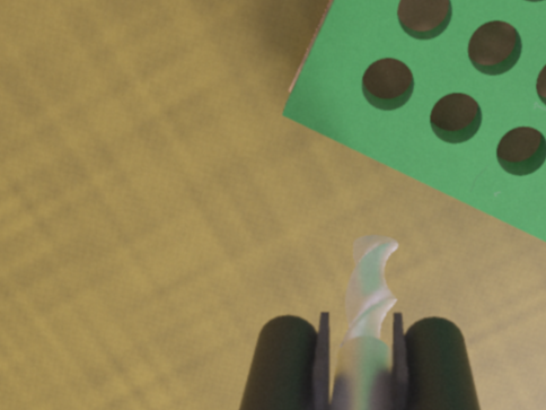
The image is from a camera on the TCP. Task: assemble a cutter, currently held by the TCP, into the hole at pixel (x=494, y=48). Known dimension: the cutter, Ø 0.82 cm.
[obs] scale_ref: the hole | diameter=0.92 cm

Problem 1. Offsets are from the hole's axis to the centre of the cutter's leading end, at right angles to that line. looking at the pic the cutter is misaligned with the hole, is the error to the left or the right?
to the left
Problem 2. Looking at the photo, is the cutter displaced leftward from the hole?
Yes
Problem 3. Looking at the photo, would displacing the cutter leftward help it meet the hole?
No
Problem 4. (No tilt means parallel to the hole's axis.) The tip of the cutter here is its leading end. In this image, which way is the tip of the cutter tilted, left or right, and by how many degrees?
Right, 3 degrees
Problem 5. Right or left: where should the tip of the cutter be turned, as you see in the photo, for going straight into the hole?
left
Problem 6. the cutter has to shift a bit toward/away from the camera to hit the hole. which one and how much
toward, 27.2 mm
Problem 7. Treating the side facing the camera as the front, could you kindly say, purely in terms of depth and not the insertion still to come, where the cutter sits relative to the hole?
Behind it
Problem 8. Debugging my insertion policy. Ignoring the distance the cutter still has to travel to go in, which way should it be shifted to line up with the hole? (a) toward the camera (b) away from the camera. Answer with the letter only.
a
